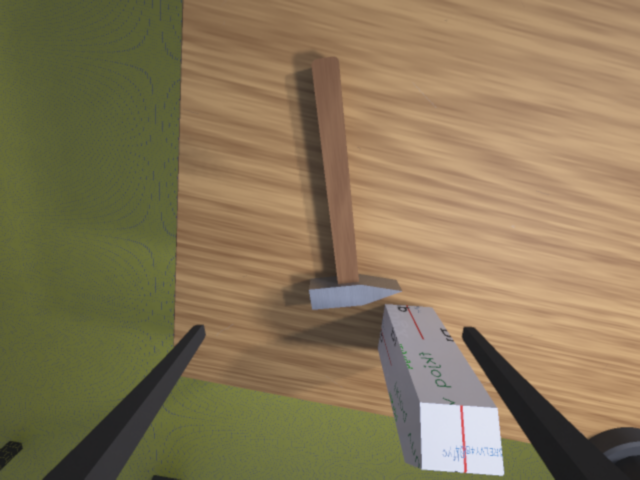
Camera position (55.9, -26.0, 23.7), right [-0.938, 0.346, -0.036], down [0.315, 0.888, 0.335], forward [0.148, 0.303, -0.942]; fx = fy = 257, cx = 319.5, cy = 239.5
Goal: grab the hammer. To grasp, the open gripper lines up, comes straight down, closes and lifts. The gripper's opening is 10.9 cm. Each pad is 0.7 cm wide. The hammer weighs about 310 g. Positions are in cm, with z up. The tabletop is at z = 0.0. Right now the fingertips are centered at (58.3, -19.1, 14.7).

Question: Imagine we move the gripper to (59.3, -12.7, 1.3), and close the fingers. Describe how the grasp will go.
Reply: It slips out as the fingers close.

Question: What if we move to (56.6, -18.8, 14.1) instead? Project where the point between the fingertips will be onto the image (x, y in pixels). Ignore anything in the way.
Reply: (369, 317)

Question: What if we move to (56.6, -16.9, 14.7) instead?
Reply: (383, 360)
